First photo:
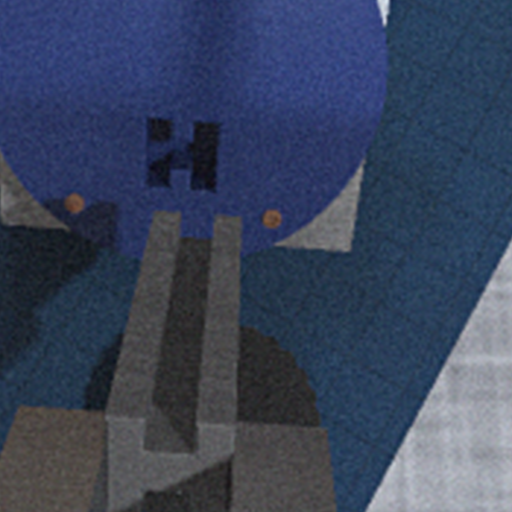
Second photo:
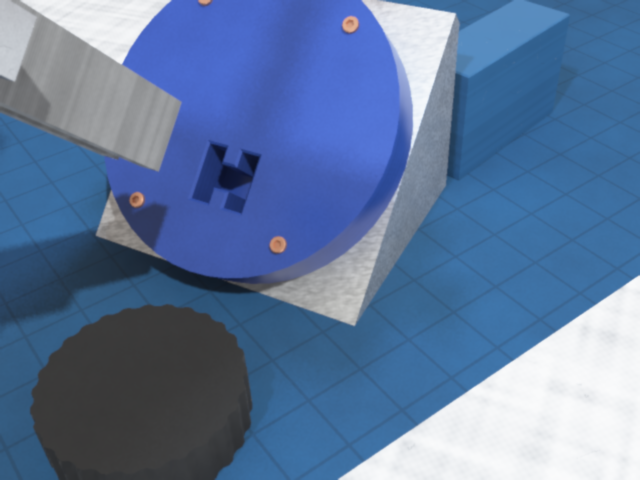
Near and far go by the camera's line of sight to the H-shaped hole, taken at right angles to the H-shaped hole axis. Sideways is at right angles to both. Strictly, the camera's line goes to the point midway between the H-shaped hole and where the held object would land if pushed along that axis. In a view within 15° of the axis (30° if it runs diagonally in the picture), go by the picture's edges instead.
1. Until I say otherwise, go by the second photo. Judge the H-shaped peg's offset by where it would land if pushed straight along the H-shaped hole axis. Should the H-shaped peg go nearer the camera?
No
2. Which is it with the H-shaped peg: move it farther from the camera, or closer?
Move it farther from the camera, 7 mm.
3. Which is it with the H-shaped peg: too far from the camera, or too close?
Too close to the camera, 7 mm.
